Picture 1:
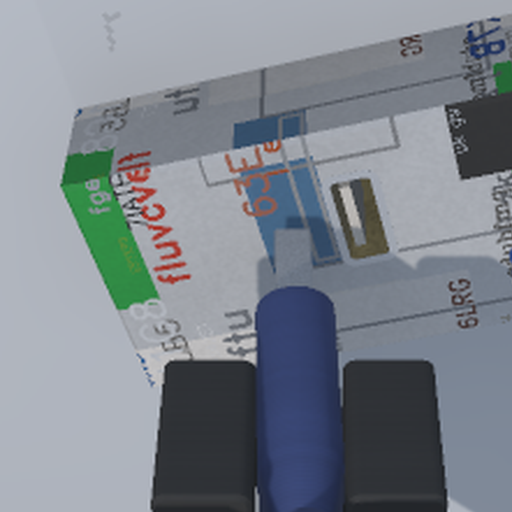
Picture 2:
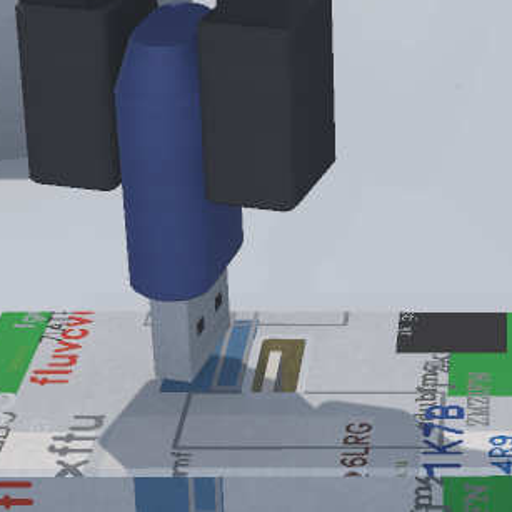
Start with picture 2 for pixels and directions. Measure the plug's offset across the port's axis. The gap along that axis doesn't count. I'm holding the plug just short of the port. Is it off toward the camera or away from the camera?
It's off toward the camera.

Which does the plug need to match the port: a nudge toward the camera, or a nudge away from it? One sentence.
It needs a nudge away from the camera.

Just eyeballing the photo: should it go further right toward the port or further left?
It should go further right.

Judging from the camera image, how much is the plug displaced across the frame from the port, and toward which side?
9.7 mm toward the left

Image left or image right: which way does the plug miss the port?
Image left

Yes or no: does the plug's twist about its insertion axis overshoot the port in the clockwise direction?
Yes

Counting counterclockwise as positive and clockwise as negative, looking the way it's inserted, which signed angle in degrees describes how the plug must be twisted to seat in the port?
14°

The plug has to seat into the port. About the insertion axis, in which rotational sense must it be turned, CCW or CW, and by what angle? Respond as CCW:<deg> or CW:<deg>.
CCW:14

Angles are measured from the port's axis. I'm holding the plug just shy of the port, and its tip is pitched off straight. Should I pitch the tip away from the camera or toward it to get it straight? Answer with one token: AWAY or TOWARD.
TOWARD
